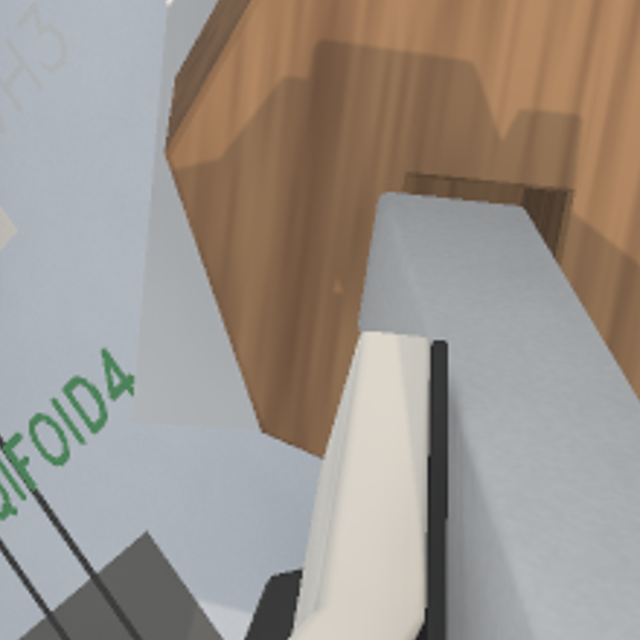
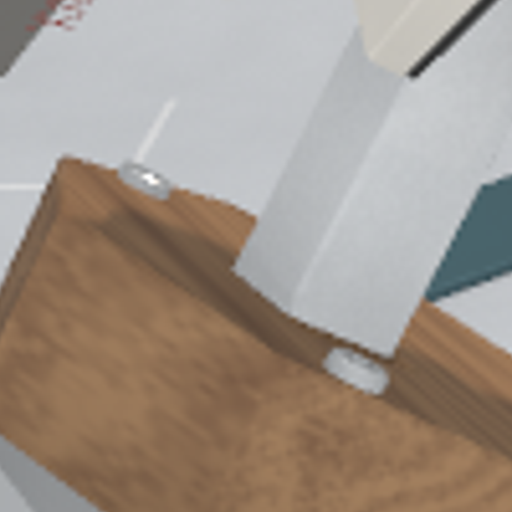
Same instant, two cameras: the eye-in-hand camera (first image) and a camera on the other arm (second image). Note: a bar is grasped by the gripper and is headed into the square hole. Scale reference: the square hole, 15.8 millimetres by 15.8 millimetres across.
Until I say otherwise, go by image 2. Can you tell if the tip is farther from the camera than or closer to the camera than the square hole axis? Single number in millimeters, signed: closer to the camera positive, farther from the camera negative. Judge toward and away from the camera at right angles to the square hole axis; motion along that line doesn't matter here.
3.0
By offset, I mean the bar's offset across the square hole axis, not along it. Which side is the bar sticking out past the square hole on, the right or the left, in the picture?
left
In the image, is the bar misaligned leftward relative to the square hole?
Yes
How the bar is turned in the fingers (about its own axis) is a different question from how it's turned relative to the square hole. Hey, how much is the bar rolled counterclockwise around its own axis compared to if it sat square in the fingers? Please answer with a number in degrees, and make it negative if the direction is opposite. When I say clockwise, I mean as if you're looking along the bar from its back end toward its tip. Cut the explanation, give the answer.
0
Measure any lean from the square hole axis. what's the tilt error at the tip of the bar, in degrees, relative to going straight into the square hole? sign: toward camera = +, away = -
+3°
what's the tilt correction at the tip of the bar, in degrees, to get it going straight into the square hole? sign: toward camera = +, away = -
-3°
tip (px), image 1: (442, 269)
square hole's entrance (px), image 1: (478, 259)
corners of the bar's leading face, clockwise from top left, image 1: (379, 191), (528, 207), (502, 344), (356, 332)
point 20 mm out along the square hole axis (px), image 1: (509, 351)
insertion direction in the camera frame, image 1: [-0.17, -0.38, 0.91]
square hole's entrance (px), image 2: (329, 323)
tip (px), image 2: (311, 313)
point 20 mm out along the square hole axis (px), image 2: (407, 169)
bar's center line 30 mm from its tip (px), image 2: (434, 77)
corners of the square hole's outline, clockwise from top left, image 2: (243, 275), (350, 316), (414, 371), (305, 332)
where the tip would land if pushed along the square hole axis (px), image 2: (309, 318)
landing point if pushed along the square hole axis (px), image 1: (441, 267)
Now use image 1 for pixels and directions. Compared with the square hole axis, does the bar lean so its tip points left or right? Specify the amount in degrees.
left, 3°
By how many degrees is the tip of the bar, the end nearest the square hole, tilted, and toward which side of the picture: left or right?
3° to the left
